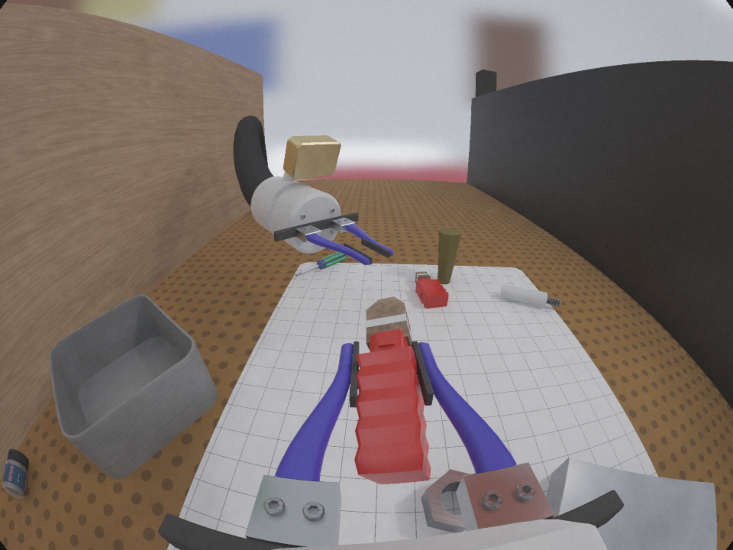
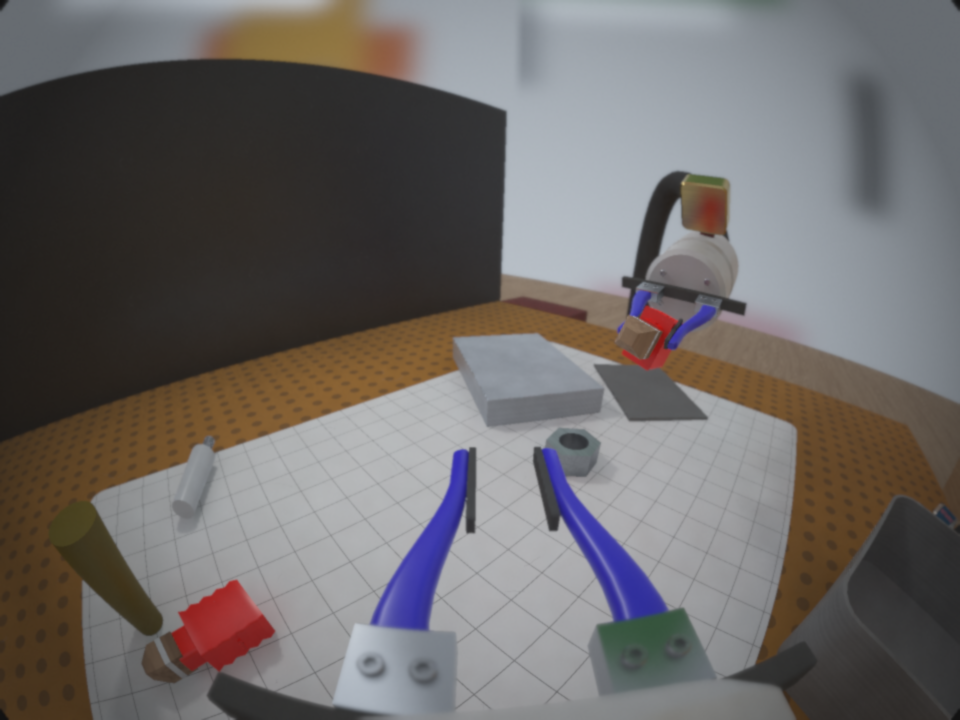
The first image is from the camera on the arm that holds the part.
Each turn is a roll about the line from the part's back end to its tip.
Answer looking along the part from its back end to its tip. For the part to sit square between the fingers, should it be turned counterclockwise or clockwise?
clockwise

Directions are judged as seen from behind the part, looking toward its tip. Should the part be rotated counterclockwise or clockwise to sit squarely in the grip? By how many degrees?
15.3° clockwise
